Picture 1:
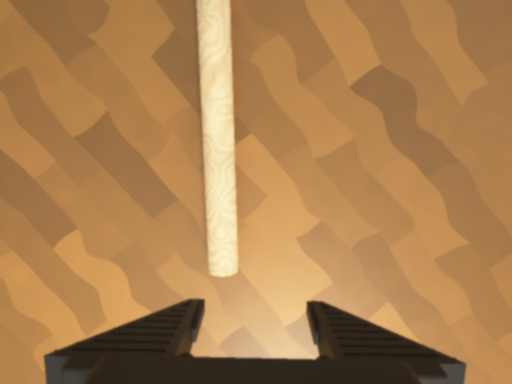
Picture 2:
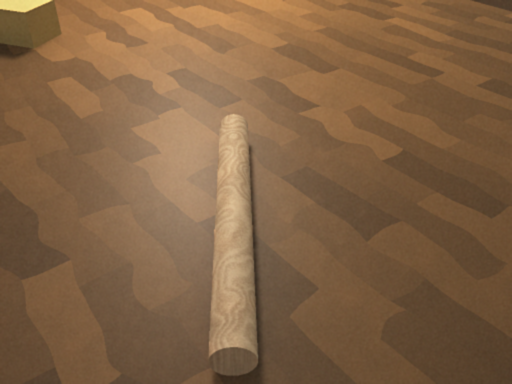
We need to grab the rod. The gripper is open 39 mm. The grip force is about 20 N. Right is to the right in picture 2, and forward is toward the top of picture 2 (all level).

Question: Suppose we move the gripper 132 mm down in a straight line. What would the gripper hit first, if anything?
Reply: The rod
